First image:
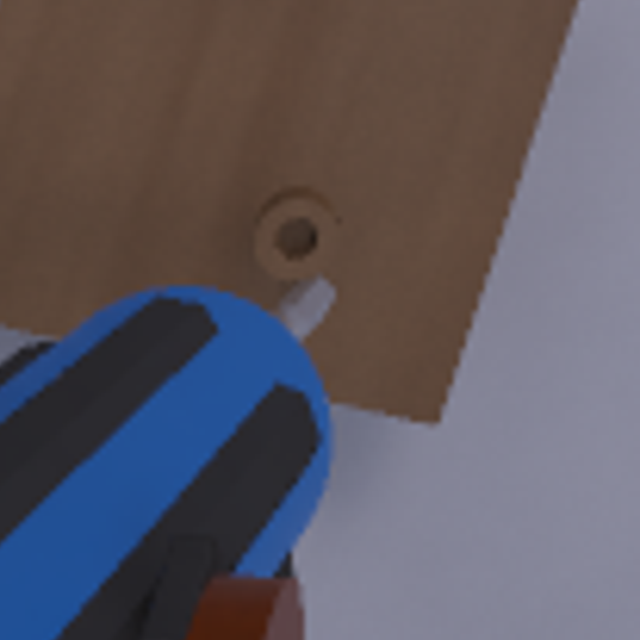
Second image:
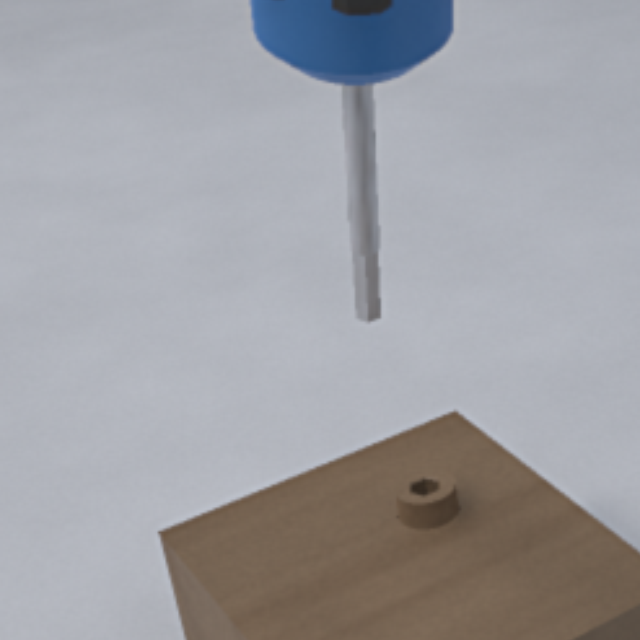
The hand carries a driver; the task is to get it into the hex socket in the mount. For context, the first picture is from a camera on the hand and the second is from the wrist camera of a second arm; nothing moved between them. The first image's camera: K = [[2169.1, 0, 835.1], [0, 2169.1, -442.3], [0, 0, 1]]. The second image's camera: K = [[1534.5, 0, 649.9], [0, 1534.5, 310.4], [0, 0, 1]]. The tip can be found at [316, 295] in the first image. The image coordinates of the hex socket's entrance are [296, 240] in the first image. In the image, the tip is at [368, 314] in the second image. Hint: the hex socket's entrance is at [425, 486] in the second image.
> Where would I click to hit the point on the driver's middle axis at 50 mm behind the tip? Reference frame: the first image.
[120, 506]

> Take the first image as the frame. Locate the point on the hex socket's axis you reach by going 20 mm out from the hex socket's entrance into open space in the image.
[298, 315]

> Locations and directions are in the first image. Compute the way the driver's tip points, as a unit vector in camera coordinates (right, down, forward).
[-0.01, 0.09, 1.00]

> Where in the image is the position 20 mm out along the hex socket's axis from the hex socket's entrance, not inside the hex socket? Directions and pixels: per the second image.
[403, 345]

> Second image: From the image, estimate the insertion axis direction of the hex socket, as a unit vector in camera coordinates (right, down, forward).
[0.06, 0.88, 0.47]

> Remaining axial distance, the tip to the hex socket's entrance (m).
0.025 m

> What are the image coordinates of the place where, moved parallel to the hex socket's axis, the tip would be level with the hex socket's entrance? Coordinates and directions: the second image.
[397, 496]

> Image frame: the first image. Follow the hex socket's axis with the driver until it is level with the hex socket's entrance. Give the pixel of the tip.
[311, 201]

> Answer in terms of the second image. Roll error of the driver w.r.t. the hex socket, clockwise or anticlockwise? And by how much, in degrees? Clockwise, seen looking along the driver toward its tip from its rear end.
Can't tell exactly from this view: probably between 36.0° clockwise and 7.0° anticlockwise. I'd look again from closer, or from another side.

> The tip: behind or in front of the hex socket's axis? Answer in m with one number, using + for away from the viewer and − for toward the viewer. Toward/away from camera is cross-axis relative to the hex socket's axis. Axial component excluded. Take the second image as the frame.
-0.001

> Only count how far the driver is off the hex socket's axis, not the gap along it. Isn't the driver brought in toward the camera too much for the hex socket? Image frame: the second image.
Yes

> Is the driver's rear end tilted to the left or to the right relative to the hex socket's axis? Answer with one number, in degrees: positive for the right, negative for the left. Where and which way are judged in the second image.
4.9

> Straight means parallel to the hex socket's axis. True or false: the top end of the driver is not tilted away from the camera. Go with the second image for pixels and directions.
True
